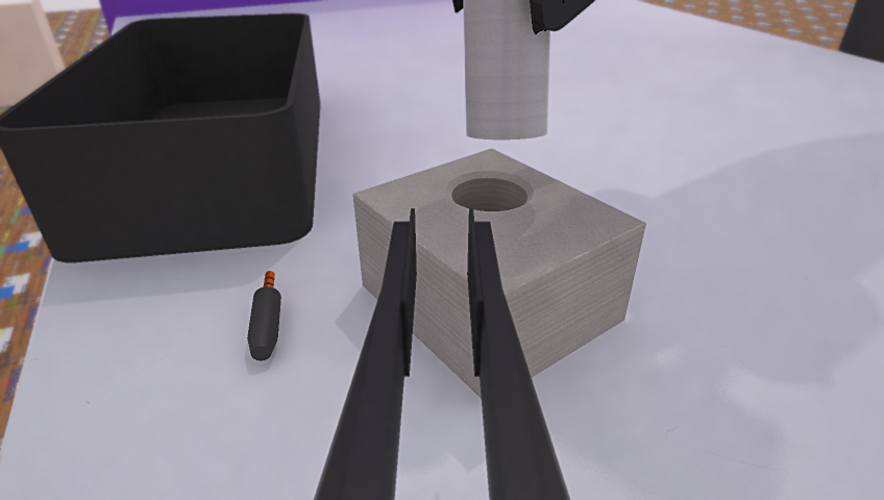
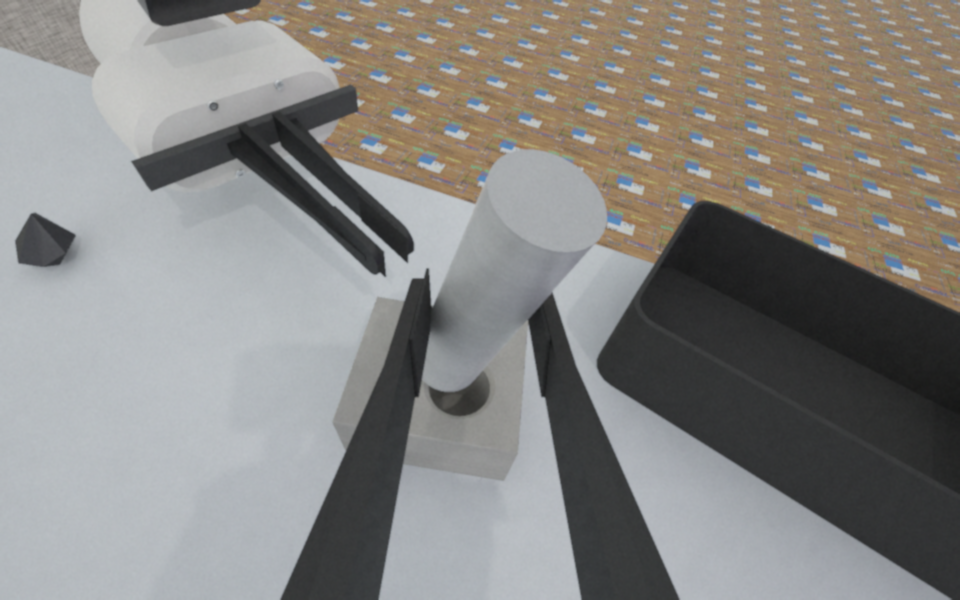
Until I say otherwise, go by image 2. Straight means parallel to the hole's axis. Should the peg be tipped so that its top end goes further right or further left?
left

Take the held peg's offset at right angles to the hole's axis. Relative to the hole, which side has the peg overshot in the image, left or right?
Left

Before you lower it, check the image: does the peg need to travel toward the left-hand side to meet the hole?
No

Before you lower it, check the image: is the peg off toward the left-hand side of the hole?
Yes

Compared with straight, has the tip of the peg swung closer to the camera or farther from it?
farther
